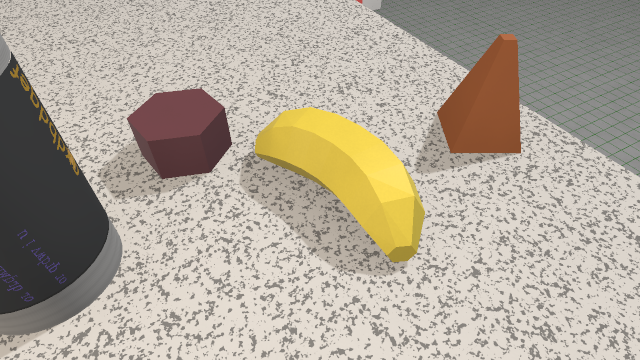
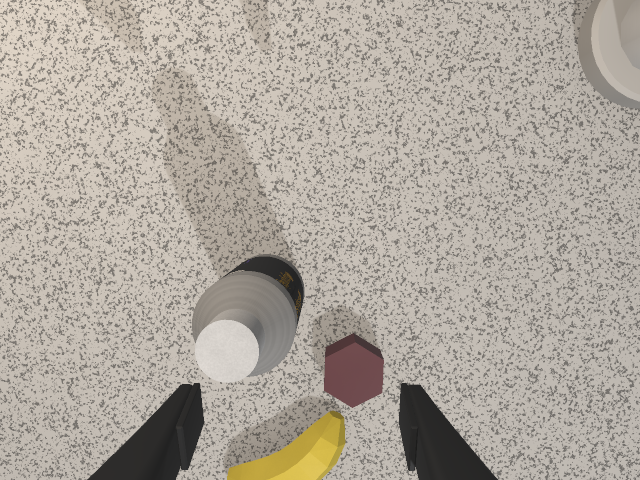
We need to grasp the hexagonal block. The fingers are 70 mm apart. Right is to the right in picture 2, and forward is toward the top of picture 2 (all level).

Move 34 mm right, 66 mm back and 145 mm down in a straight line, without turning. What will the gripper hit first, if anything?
Nothing
